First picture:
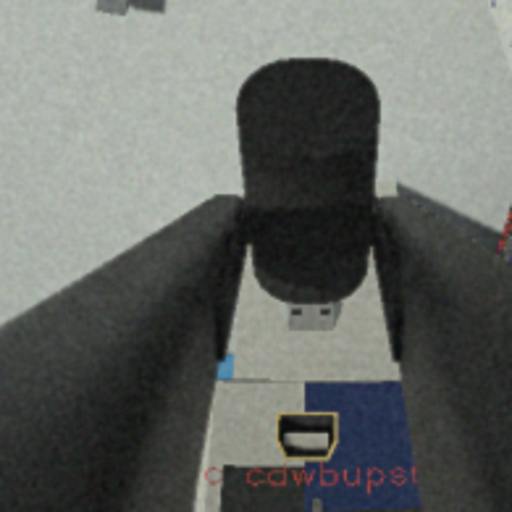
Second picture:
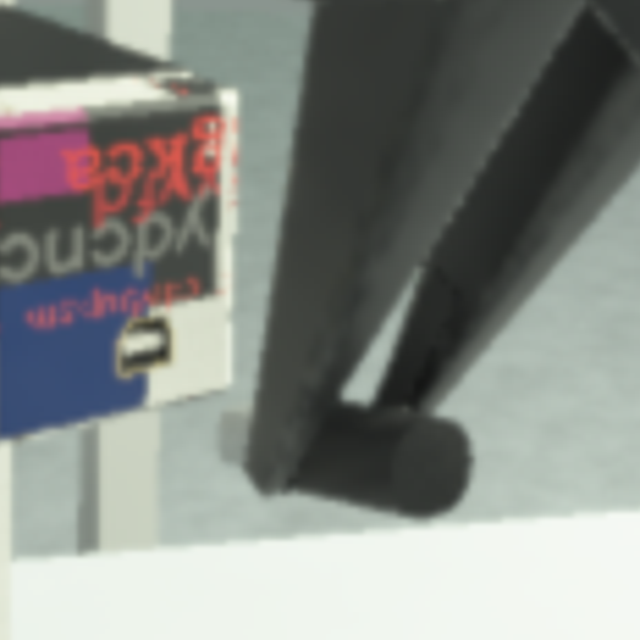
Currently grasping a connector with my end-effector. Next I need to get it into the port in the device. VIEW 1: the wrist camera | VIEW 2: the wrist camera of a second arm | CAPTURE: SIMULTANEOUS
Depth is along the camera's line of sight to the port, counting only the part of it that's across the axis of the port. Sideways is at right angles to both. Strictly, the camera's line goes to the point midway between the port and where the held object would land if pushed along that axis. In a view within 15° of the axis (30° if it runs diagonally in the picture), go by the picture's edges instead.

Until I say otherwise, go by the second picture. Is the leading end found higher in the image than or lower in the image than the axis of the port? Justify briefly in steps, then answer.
Leading end at (240, 430), port at (147, 343)
Gap along the axis ≈ 24.3 mm
Pushed straight in, it lands at (142, 378)
Its miss has a component of 32.3 px down in the image
Scale that way ≈ 6.89 px/mm
Offset = 32.3 / 6.89 = 4.7 mm
Final answer: lower
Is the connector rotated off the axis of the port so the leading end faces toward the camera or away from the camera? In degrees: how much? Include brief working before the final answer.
If it were straight, the connector would be seen about 42° from end-on
It's seen about 37° from end-on
Its tail end leans 42 - 37 = 5° toward the camera, so its leading end points away from the camera
Final answer: away, 5 degrees
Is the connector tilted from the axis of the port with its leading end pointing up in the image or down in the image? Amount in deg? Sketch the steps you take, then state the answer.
Leading end at (240, 430)
30 mm back along its center line: (378, 457)
If it were straight, that would be at (376, 502)
The difference has a component of 40.6 px up in the image
At about 7.76 px/mm, that's 40.6 / 7.76 = 5.2 mm
Its tail end leans asin(5.2 / 30) = 10° that way, so its leading end points down in the image
Final answer: down, 10 degrees
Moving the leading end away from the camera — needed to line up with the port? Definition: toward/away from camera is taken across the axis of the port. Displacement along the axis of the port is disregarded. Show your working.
The second picture: leading end at (240, 430), port at (147, 343)
The first picture: leading end at (311, 307), port at (306, 436)
Let g be the gap along the axis, d the offset away from the second picture's camera, and s the offset downward in the second picture
s ≈ 4.7 mm
In the second picture it looks 17.0 mm out along the axis: 0.62 g + 0.78 d - 0.01 s = 17.0
In the first picture it looks 0.5 mm across the axis (right is positive): -0.83 d + 0.56 s = 0.5
Solving: g = 24.3 mm, d = 2.6 mm
Final answer: no
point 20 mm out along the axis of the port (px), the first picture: (306, 358)
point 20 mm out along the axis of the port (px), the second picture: (227, 384)
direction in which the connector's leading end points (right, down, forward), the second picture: [-0.77, -0.06, 0.63]
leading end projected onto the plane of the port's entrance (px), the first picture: (310, 407)
